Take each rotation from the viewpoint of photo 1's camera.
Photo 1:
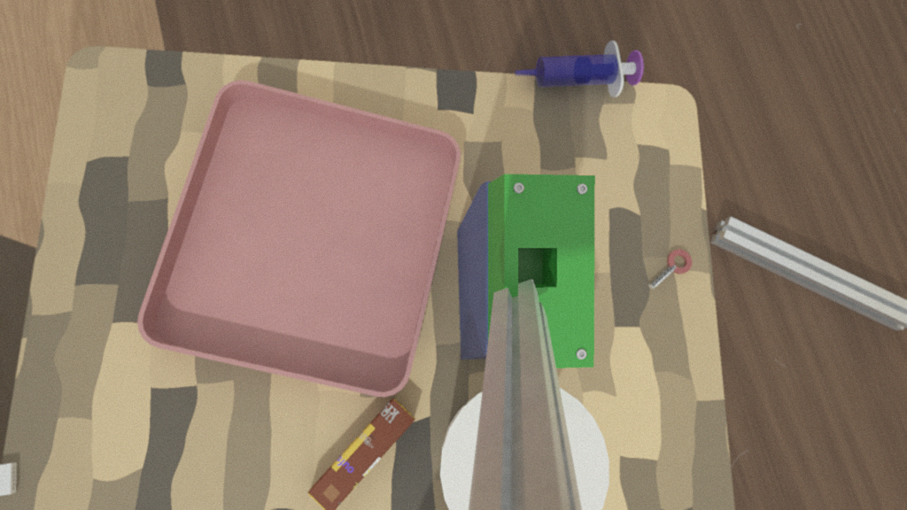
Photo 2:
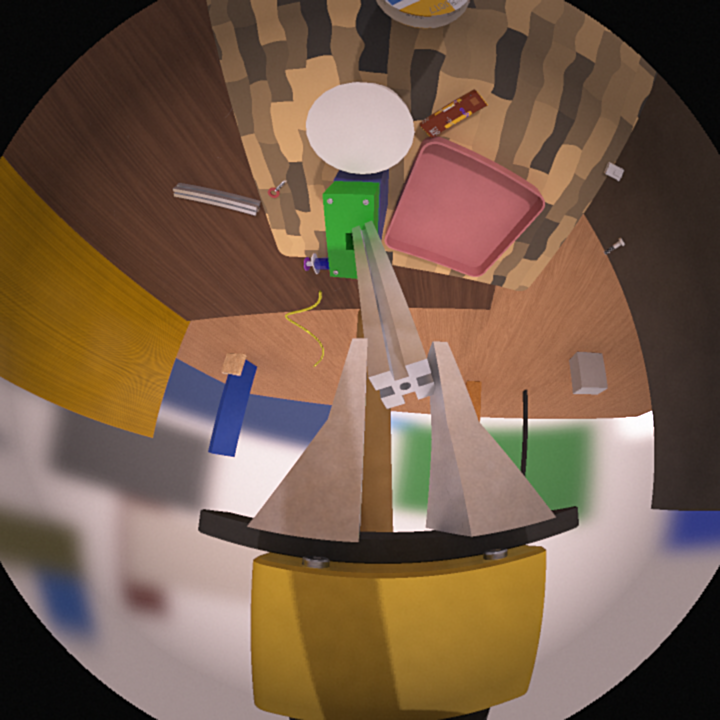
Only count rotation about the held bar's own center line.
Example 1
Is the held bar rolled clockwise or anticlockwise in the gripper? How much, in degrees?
anticlockwise, 22.3°
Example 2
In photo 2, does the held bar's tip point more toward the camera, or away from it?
away
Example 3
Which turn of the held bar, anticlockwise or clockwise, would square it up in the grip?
clockwise
